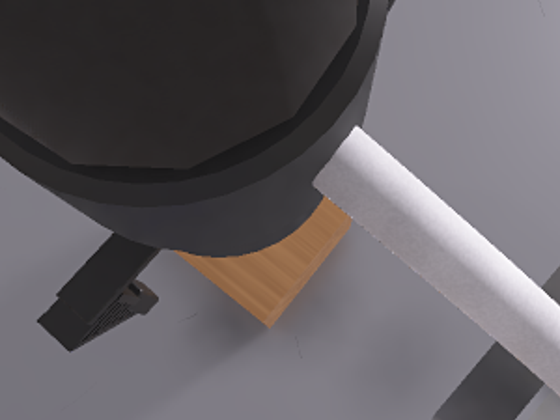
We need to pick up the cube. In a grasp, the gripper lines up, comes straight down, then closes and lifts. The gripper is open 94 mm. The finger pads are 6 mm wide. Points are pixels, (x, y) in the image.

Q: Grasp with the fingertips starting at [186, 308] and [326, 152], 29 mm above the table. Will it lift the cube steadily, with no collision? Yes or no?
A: Yes
